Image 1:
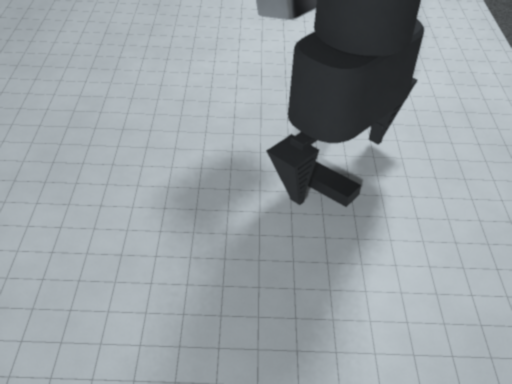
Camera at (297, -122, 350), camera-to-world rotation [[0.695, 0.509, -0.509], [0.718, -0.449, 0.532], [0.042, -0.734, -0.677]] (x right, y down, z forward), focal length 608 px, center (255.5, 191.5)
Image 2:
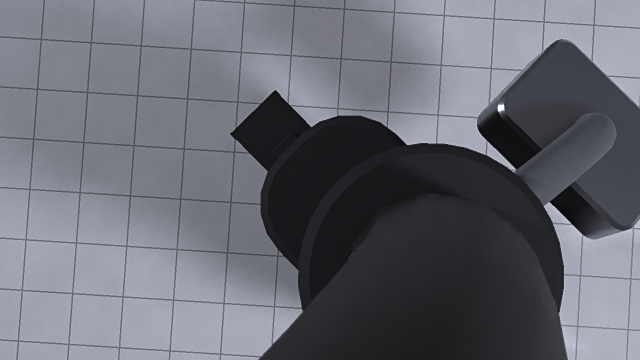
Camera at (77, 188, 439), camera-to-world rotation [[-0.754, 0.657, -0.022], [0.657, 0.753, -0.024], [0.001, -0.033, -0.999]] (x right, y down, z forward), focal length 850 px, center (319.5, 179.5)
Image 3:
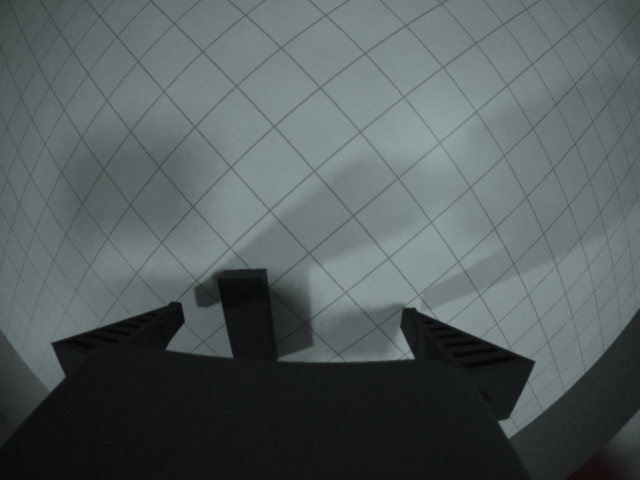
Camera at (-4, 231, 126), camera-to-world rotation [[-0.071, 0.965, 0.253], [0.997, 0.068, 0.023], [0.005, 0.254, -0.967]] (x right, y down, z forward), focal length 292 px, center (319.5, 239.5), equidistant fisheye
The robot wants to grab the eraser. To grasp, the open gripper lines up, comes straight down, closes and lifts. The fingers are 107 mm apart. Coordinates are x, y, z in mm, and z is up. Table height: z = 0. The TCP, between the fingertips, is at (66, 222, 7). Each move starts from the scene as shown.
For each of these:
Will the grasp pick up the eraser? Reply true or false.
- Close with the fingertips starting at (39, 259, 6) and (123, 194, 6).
false
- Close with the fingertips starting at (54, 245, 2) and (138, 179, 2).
false
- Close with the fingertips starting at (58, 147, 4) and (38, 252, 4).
true
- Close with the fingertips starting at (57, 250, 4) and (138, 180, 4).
false
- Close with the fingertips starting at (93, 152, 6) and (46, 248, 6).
true
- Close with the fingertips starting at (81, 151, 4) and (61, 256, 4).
true
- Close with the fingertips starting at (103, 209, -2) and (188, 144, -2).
false
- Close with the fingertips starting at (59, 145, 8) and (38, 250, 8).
true
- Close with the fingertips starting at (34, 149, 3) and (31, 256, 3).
false
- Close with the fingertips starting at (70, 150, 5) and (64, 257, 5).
true
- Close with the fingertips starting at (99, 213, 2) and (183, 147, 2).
false
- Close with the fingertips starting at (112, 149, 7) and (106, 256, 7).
false
